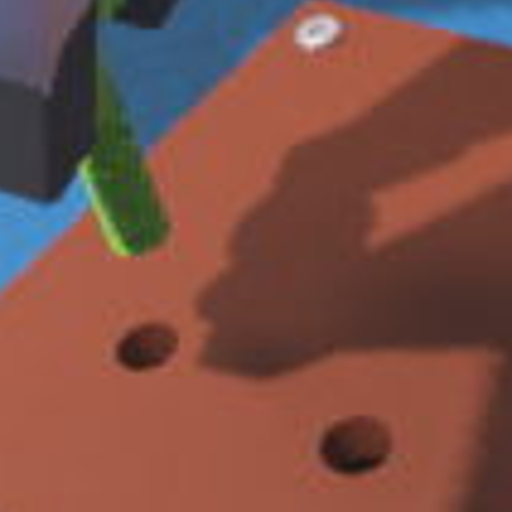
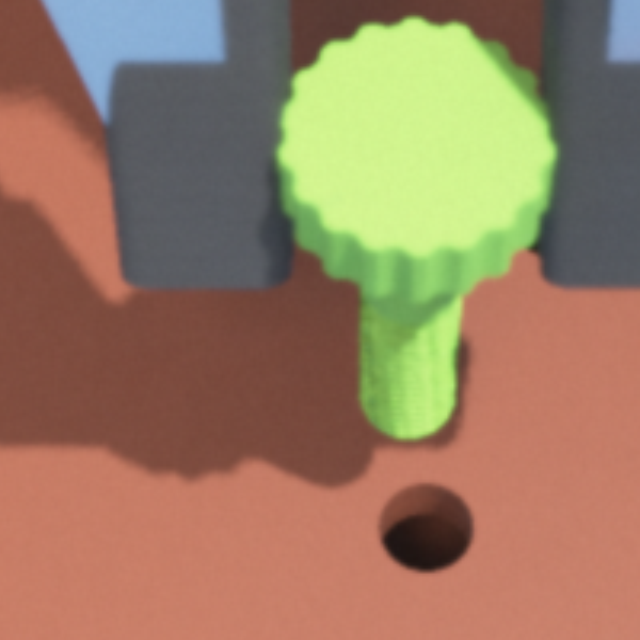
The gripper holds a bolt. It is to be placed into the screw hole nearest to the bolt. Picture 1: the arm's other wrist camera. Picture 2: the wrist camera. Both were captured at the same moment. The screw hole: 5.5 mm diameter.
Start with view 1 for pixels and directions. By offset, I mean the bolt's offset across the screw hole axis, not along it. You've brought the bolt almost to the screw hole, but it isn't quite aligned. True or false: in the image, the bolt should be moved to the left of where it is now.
True

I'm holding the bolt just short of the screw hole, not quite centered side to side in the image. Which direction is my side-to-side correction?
Leftward.
